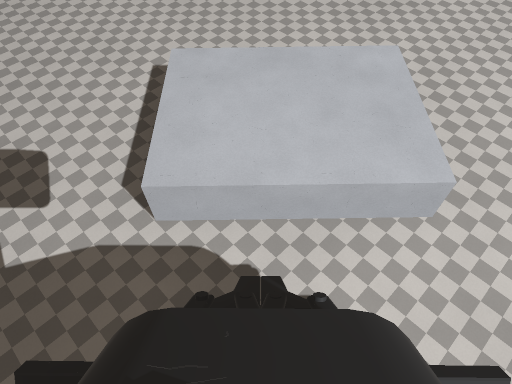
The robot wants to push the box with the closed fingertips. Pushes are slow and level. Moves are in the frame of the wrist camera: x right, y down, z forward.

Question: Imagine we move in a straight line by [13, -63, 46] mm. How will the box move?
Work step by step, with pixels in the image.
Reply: The push goes from [260, 296] to [282, 155].
In the image, it goes mostly up.
The center of mass is at [288, 124].
The push's line passes through the center of mass.
Pushing up, through the center of mass, slides it with almost no turn.
Answer: It slides along with almost no turn.
